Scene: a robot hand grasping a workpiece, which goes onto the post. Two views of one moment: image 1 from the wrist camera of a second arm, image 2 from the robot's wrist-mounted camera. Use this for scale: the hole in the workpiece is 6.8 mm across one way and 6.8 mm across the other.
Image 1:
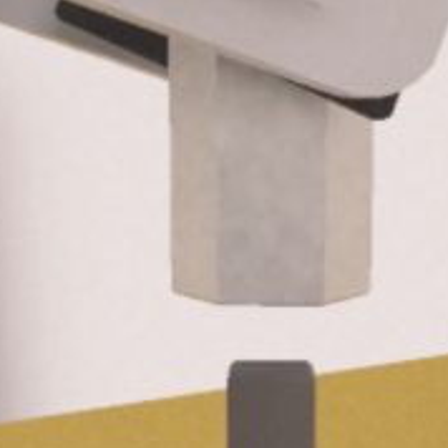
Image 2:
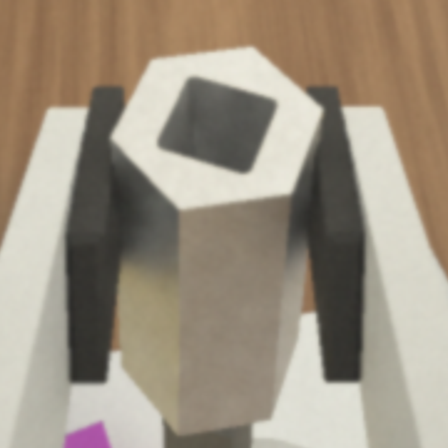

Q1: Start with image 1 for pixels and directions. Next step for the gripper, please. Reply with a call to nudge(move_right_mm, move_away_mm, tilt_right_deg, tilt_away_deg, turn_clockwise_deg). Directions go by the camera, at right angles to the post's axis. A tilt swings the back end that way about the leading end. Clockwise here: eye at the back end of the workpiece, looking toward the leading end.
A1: nudge(0.0, 0.0, 0, 0, 0)

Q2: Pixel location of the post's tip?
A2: (271, 366)

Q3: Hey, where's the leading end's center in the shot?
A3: (271, 294)

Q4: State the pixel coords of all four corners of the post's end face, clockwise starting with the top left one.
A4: (235, 359), (307, 359), (309, 373), (233, 373)

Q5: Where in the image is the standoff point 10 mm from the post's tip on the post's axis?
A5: (271, 229)

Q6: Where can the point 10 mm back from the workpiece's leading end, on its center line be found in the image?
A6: (271, 155)

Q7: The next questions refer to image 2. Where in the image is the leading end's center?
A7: (210, 354)

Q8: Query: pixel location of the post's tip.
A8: (209, 388)

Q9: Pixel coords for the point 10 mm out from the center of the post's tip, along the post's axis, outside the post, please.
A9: (211, 322)

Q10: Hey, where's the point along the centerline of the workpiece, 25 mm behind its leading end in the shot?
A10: (216, 160)

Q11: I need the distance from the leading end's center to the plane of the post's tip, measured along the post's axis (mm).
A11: 5.3 mm

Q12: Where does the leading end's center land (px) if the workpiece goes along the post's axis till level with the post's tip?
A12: (209, 388)

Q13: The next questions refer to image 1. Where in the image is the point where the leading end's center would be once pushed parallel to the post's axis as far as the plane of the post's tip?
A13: (271, 366)
